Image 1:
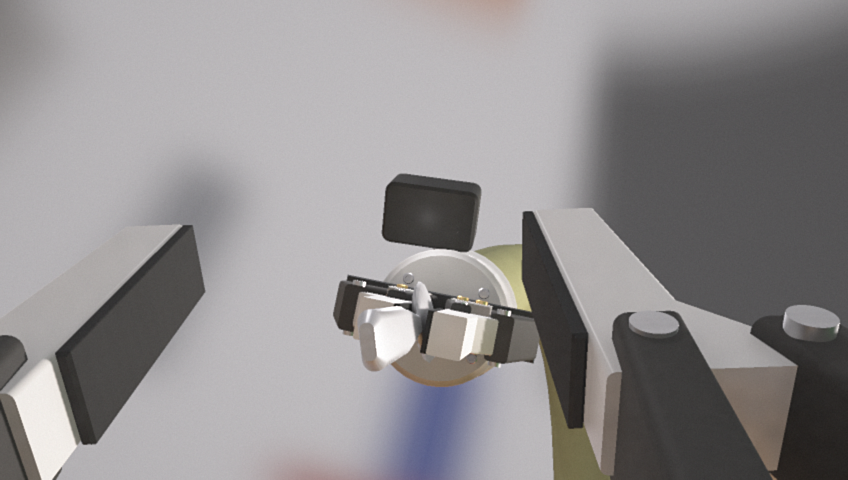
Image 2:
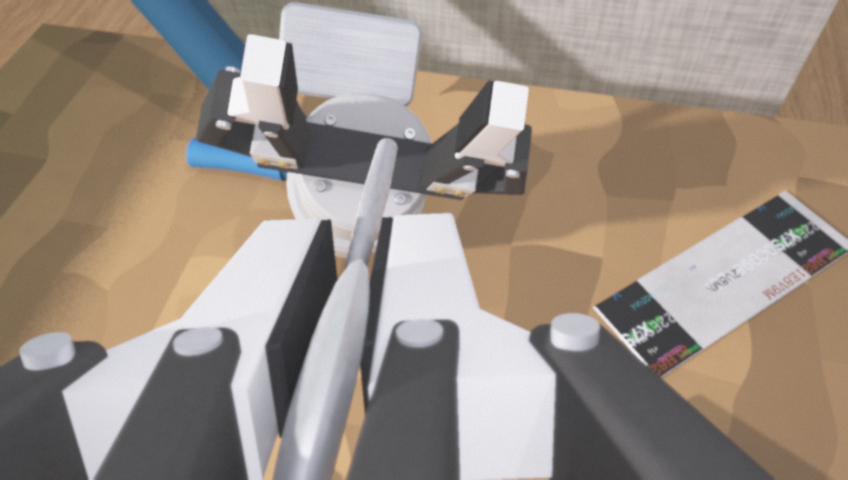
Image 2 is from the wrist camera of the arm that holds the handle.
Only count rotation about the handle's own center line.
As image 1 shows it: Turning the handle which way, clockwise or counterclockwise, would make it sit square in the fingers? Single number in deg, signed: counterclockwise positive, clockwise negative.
-19.2
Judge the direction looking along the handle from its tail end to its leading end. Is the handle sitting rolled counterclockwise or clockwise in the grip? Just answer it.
Clockwise
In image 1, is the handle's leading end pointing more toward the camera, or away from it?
Toward
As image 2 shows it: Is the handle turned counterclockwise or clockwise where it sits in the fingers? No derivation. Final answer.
Clockwise
